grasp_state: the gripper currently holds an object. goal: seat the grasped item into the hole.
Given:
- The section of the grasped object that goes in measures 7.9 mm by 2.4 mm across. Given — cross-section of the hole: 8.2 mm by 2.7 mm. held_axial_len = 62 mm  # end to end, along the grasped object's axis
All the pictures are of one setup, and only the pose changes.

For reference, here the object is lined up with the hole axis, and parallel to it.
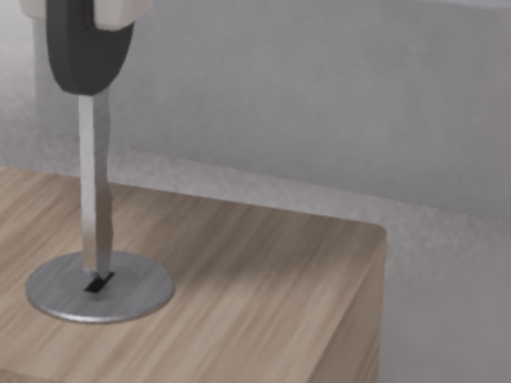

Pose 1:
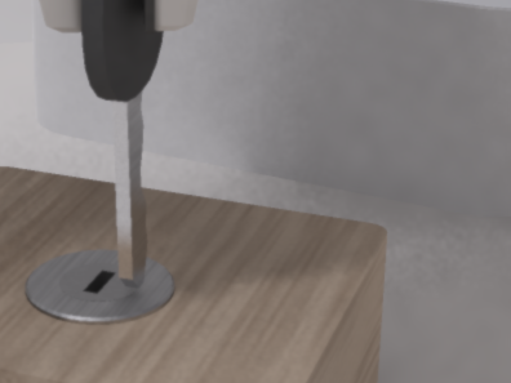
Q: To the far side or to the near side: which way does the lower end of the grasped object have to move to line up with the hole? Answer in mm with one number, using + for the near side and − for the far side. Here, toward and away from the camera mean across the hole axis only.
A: -3.2

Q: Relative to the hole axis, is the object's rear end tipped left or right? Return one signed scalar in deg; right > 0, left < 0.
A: -1

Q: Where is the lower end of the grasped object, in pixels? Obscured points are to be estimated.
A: [134, 284]

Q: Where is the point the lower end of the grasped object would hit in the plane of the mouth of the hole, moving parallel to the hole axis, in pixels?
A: [134, 290]

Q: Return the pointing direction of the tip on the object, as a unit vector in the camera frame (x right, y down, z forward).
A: [0.04, 0.93, 0.38]

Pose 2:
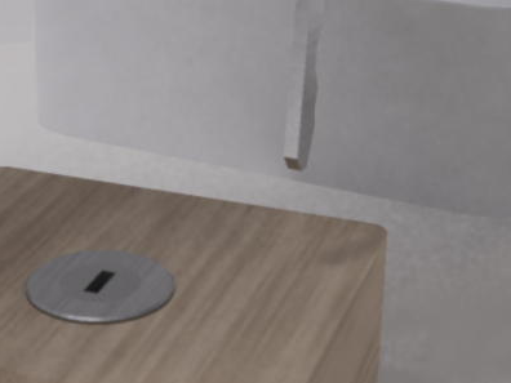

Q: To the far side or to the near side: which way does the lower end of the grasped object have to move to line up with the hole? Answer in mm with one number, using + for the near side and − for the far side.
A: 6.3

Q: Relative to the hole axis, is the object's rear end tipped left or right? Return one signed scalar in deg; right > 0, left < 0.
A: 3

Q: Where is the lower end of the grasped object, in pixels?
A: [297, 167]

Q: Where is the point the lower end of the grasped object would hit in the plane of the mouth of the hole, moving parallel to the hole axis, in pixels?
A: [293, 267]

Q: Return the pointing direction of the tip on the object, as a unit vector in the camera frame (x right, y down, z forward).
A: [-0.03, 0.94, 0.34]

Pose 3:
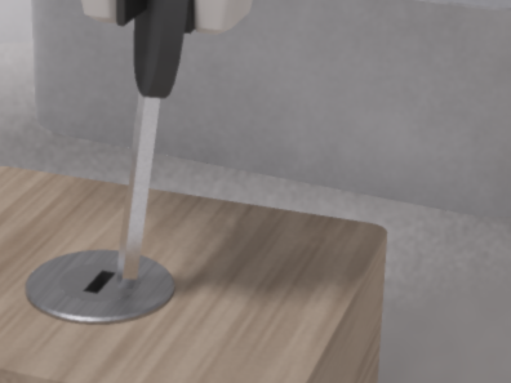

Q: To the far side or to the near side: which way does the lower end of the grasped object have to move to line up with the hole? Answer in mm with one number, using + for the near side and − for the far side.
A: -4.1

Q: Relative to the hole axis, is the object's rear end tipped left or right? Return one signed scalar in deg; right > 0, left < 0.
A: 7

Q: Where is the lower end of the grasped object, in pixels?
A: [124, 285]

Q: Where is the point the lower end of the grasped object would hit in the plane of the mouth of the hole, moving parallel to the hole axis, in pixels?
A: [124, 293]

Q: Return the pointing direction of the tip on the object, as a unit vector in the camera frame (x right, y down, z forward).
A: [-0.11, 0.94, 0.32]

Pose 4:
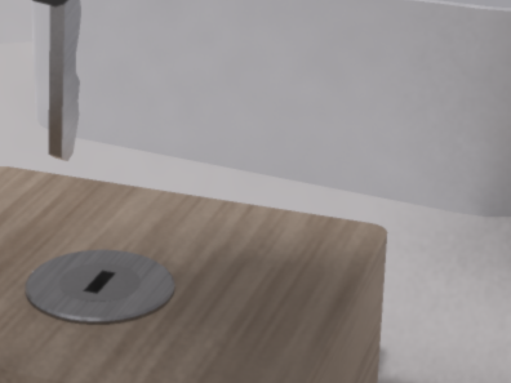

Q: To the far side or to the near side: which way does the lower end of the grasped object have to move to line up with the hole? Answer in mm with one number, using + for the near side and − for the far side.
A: 3.4

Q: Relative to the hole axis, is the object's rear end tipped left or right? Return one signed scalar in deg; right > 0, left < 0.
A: 3

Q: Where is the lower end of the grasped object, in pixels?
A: [63, 155]

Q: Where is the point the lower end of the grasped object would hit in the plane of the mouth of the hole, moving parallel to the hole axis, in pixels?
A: [67, 273]

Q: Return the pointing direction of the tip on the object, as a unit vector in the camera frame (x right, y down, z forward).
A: [-0.03, 0.75, 0.66]

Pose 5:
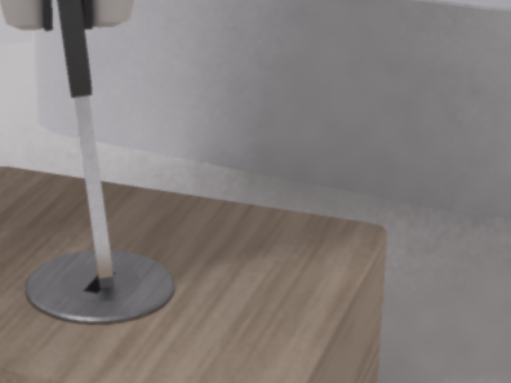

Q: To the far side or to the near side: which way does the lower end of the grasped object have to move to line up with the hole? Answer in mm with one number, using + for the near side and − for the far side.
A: -1.7

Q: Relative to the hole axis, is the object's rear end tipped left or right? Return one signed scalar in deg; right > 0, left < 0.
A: -6

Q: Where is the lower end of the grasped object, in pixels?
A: [106, 284]

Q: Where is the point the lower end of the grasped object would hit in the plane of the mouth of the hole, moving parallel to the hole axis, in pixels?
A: [107, 286]

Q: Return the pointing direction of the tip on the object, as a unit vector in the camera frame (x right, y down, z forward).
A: [0.13, 0.95, 0.30]

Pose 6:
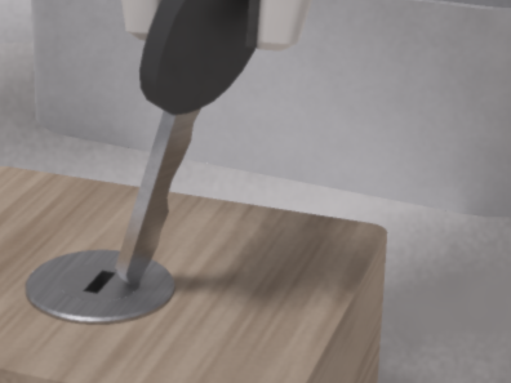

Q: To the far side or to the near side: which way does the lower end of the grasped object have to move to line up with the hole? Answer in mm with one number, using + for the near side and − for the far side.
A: -0.4

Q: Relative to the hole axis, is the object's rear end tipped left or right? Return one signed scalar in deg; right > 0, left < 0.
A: 15

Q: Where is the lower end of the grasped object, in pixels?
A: [130, 279]

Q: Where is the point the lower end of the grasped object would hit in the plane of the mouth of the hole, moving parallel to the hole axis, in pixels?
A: [130, 282]

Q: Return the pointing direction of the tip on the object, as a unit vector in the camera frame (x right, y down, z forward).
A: [-0.24, 0.85, 0.47]

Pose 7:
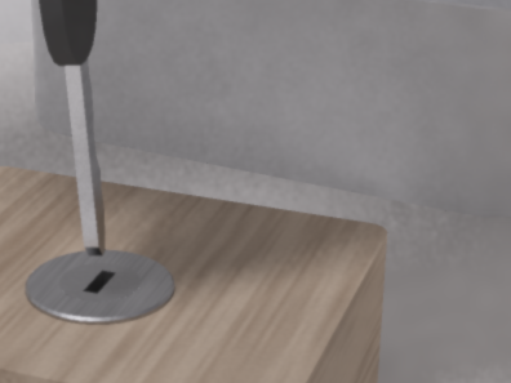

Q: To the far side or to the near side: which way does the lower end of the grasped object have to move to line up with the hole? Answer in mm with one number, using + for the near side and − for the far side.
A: -2.4

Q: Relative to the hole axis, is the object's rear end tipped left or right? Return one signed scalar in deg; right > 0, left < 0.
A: -4

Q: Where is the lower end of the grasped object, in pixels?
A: [97, 253]

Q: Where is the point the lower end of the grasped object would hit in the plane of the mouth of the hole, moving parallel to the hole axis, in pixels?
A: [98, 288]

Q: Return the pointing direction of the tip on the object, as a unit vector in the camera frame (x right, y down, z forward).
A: [0.09, 0.93, 0.36]
